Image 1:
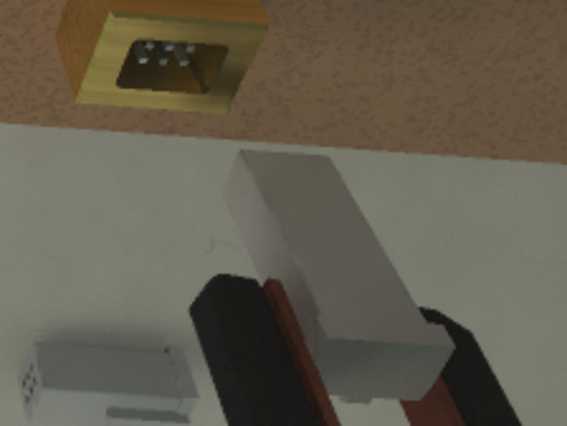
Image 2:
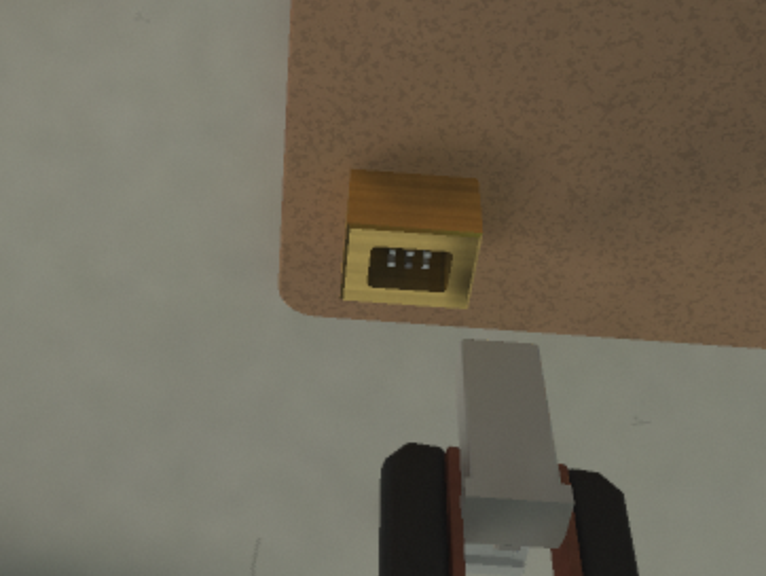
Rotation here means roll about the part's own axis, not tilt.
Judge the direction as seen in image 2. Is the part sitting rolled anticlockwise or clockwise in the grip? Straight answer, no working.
Anticlockwise
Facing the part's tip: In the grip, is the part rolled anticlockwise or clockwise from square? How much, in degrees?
8° clockwise
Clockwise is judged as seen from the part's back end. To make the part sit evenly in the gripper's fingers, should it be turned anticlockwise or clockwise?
Clockwise
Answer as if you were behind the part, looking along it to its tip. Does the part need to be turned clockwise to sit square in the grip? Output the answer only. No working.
Yes
